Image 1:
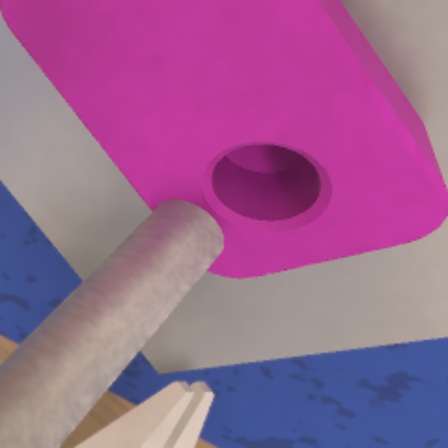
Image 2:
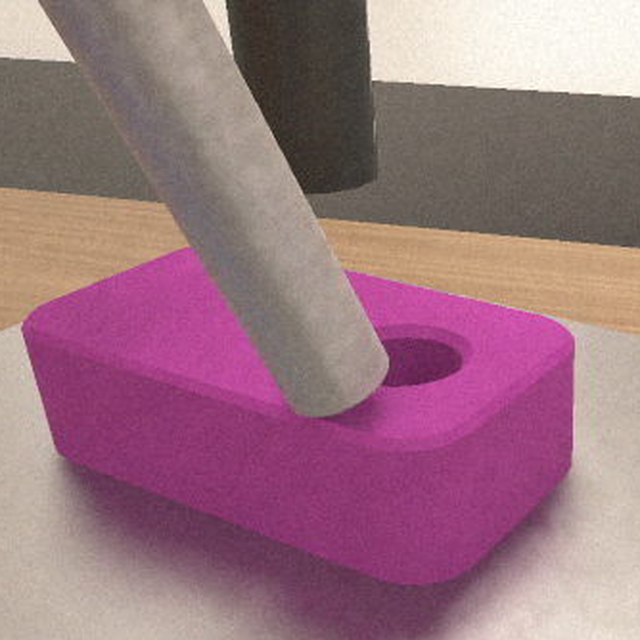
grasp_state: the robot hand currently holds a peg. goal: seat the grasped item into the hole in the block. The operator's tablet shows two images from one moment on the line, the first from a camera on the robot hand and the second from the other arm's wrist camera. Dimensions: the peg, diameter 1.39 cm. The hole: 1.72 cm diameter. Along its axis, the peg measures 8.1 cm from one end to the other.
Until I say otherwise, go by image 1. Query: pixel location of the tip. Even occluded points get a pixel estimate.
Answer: x=189, y=227

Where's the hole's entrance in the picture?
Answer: x=263, y=188

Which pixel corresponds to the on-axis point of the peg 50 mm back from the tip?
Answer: x=29, y=402

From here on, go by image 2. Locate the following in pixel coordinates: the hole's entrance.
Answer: x=401, y=353

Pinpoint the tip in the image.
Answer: x=341, y=385

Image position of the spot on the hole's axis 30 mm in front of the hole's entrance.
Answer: x=384, y=136

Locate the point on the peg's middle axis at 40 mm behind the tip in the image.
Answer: x=174, y=92

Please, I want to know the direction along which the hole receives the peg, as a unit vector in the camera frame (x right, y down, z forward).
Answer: [0.00, 0.85, 0.52]

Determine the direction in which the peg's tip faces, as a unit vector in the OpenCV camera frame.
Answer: [0.31, 0.71, 0.64]

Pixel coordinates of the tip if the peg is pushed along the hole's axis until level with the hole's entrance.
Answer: x=343, y=400

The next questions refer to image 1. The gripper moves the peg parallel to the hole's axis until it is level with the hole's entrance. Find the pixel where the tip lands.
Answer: x=191, y=220

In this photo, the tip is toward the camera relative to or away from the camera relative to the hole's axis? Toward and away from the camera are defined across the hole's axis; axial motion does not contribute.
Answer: Away

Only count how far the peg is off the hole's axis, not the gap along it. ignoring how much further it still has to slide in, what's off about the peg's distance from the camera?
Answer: it's too far

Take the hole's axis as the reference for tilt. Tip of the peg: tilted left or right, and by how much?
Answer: Right by 21°

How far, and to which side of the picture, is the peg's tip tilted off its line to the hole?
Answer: 21° to the right

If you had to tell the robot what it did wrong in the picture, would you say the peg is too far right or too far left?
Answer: I'd say it's too far left.

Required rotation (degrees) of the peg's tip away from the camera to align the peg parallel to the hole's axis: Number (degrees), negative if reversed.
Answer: 1

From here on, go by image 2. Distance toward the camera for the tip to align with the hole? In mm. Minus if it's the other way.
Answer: -12.7

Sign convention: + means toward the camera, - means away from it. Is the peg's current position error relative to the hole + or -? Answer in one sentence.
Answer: The error is +.
